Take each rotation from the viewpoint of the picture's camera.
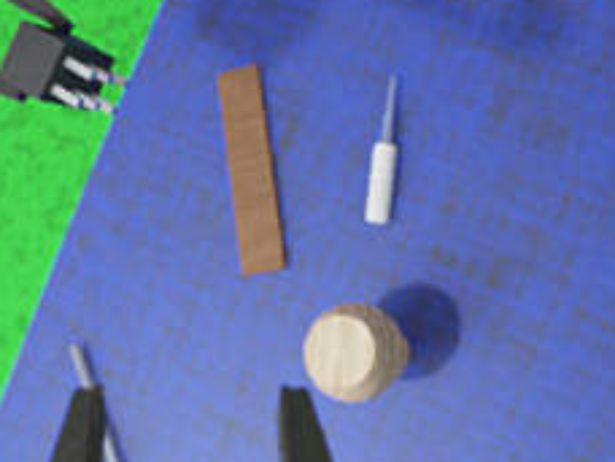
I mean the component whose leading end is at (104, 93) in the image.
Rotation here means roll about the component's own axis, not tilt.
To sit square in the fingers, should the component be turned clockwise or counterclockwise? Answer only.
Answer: Clockwise
